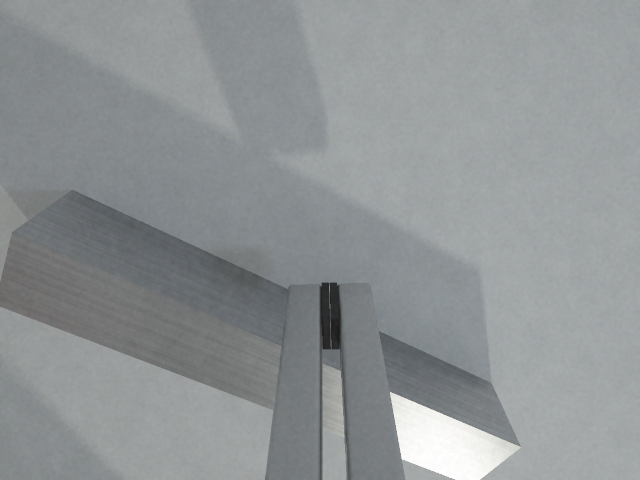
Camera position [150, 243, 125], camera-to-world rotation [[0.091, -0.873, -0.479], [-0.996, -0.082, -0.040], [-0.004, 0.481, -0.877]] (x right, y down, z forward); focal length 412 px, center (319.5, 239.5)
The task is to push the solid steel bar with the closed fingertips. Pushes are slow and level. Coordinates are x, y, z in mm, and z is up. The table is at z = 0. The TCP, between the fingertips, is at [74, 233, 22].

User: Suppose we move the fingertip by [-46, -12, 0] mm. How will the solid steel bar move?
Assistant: It slides, and turns clockwise by about 15° (seen from above).

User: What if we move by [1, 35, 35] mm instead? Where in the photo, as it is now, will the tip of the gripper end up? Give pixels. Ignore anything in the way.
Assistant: [178, 373]

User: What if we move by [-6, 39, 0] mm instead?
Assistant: [203, 304]
